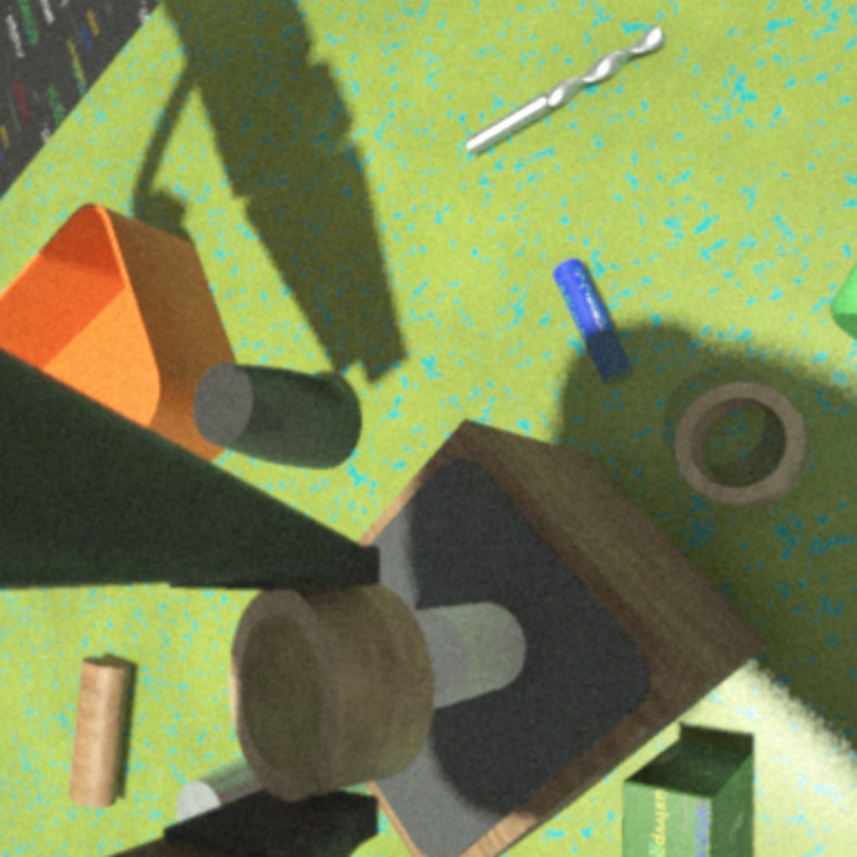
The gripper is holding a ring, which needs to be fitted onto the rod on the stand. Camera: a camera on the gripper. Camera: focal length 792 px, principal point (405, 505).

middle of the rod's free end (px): (421, 659)
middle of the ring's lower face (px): (371, 677)
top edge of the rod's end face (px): (412, 621)
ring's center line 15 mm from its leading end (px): (300, 688)
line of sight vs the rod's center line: 33°
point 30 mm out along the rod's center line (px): (328, 679)
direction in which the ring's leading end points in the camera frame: [0.76, 0.03, 0.64]
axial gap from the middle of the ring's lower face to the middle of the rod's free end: 20.5 mm
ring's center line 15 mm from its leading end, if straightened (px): (318, 690)
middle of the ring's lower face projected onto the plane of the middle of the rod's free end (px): (430, 664)

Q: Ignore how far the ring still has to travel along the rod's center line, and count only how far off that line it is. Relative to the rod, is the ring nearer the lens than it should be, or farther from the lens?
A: Nearer

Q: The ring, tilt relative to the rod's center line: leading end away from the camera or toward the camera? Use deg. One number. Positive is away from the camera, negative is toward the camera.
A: -16
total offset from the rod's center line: 2.3 mm
